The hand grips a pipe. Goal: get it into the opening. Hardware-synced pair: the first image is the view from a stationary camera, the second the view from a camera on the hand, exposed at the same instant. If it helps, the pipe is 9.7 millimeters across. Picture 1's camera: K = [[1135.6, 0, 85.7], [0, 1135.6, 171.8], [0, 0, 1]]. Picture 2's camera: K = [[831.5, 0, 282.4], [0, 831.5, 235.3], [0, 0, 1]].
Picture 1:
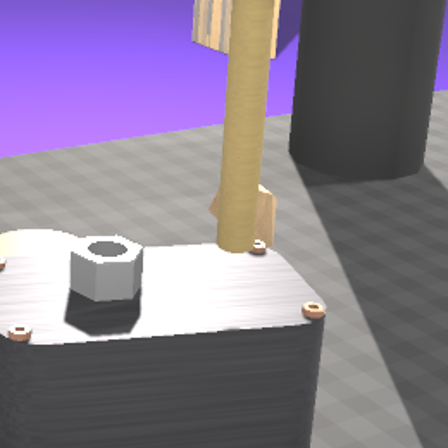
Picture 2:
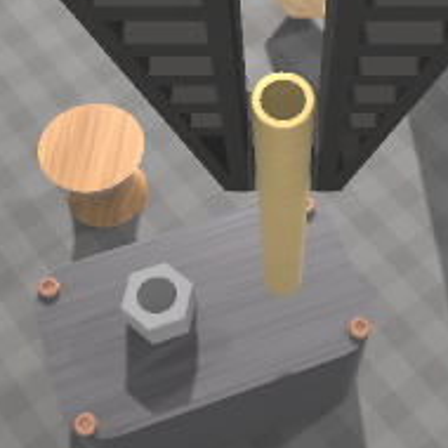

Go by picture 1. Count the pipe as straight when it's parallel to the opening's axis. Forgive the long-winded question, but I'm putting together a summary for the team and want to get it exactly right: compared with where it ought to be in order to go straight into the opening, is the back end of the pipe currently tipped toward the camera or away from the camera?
Toward

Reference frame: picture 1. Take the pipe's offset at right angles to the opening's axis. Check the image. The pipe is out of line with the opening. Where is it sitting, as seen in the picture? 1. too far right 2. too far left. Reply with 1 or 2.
1

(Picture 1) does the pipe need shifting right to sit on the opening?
no

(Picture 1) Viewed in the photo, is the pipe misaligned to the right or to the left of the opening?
Right
